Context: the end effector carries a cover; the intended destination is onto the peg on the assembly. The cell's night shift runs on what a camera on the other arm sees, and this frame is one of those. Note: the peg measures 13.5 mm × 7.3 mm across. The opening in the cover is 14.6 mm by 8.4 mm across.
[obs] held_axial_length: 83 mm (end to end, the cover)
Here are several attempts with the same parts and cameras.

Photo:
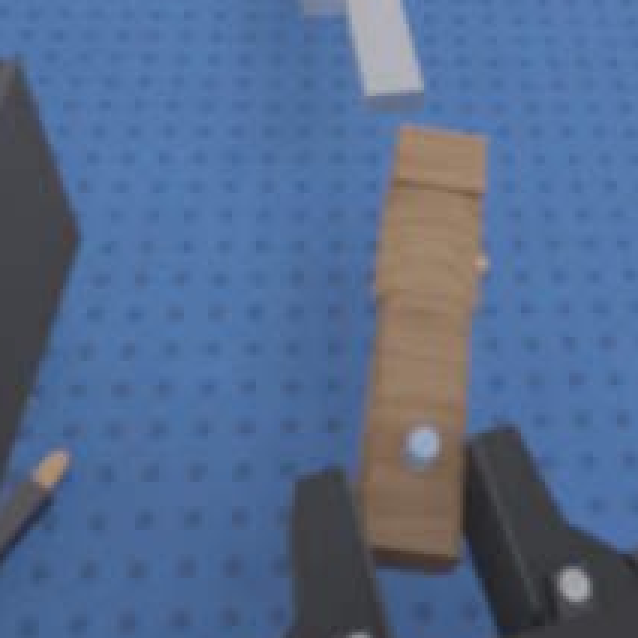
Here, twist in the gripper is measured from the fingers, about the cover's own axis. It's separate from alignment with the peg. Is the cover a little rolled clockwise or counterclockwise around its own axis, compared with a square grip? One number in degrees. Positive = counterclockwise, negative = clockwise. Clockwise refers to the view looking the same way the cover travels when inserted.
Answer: 2
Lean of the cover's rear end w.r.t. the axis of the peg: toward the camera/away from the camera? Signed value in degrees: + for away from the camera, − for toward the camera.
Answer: 2
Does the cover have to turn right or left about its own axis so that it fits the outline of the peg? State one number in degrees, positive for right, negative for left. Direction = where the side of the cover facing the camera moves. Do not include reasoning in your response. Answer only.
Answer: -6
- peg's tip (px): x=394, y=103

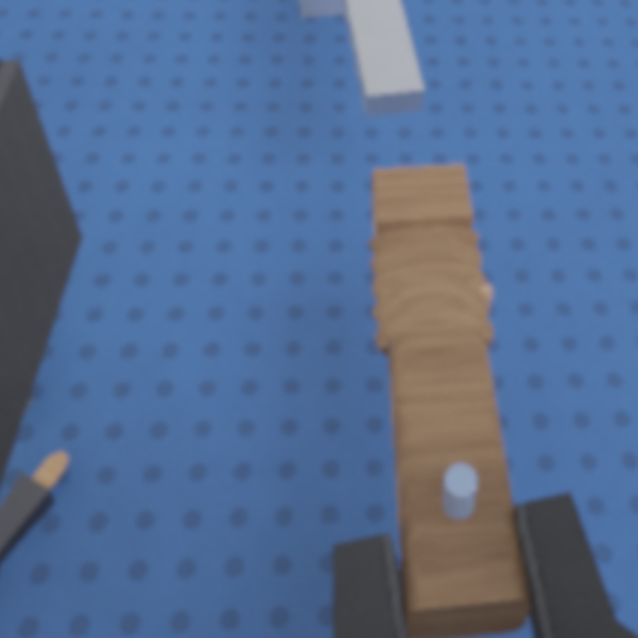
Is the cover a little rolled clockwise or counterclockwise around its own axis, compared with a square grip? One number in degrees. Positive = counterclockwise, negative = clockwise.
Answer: -6
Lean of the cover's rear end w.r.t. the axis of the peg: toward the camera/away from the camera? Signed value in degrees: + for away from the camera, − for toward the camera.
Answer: -3
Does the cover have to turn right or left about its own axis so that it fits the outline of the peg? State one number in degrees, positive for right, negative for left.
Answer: 1
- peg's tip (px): x=394, y=103

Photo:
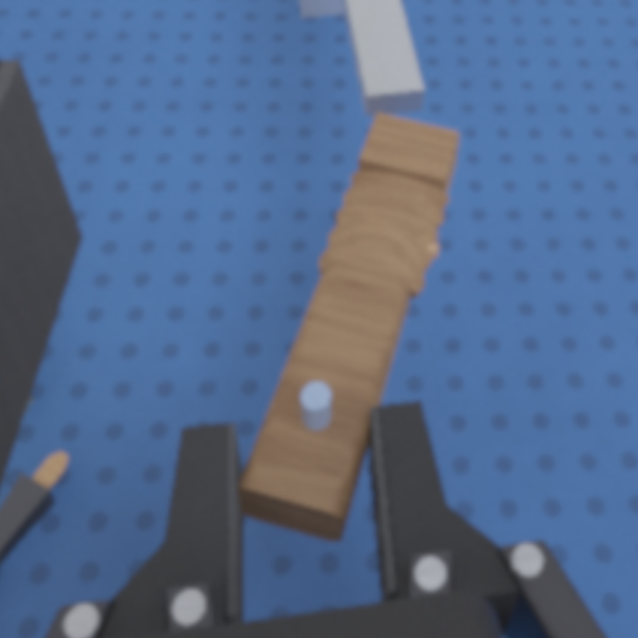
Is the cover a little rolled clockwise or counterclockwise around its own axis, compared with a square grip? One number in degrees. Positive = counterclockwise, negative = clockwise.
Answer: 0
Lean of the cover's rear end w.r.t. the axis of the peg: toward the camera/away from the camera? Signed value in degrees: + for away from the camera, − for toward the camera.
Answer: -4
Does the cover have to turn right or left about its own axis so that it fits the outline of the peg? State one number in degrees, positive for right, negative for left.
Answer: 1
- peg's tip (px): x=394, y=103

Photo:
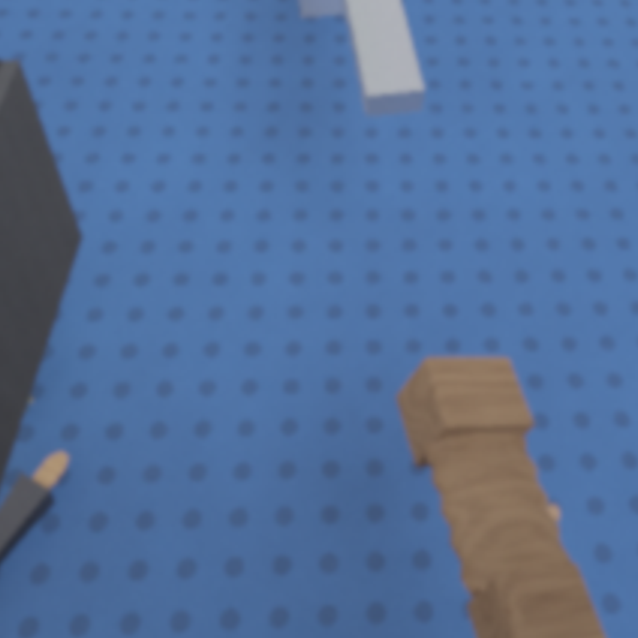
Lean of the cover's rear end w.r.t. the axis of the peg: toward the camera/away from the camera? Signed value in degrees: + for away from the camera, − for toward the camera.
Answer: 0
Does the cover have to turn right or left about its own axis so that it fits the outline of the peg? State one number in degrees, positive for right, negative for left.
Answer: -24
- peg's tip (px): x=394, y=103

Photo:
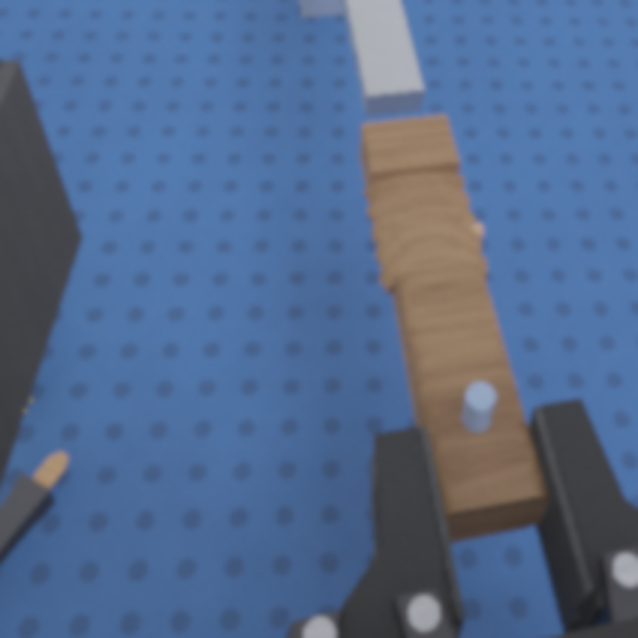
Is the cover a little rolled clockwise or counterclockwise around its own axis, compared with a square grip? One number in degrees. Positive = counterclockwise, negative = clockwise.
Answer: 0
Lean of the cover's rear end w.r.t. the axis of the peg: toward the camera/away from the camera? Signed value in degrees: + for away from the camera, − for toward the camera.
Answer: 0
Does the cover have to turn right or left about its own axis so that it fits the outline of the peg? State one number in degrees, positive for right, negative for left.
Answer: 0
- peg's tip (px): x=394, y=103

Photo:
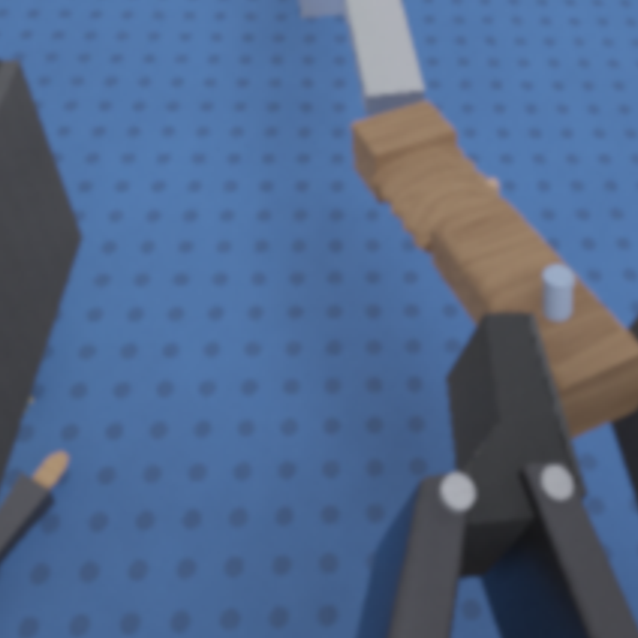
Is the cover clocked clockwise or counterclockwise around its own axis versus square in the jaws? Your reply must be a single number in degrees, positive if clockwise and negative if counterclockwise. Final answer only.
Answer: -16
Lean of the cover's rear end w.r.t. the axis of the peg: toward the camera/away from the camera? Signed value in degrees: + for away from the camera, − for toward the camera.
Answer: -13
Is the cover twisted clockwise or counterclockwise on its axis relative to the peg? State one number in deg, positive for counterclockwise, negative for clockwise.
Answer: 0
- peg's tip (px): x=394, y=103
